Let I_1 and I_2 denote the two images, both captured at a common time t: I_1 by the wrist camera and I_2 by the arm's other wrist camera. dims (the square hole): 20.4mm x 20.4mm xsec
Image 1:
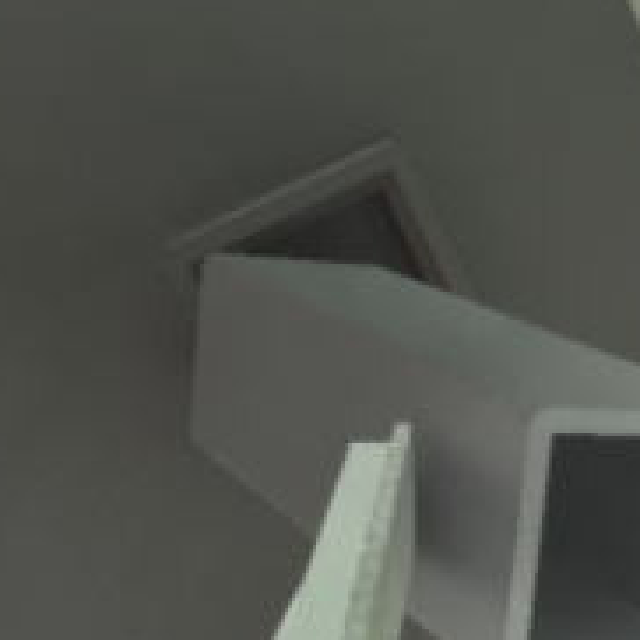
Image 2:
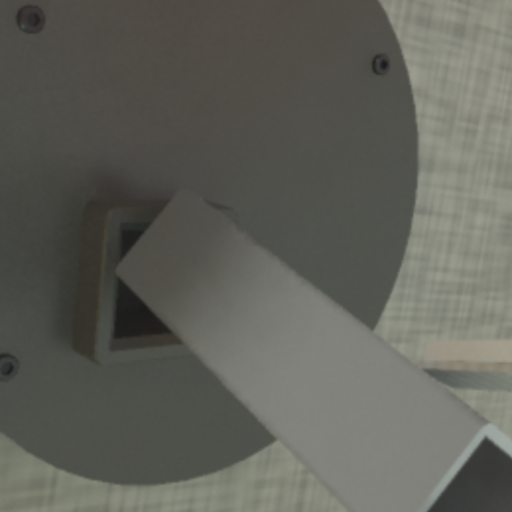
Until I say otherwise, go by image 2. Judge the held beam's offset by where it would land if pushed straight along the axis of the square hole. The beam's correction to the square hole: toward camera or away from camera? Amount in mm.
Away from camera, 2.6 mm.

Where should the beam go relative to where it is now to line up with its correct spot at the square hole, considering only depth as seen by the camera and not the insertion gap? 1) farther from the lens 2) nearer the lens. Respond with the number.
1

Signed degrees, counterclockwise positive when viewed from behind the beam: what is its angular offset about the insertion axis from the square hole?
-32.0

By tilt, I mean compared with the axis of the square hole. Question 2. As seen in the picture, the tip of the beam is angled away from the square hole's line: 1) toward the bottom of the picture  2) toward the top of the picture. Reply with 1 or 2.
2

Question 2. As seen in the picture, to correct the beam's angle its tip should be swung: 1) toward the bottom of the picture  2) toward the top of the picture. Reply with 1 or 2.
1

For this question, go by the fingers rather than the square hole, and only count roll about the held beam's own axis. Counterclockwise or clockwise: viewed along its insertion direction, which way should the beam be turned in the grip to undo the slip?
It should be turned counterclockwise in the grip.

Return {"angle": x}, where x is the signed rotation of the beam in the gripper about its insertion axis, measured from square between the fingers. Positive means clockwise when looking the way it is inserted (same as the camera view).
{"angle": 8.1}

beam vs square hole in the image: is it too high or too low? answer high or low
high
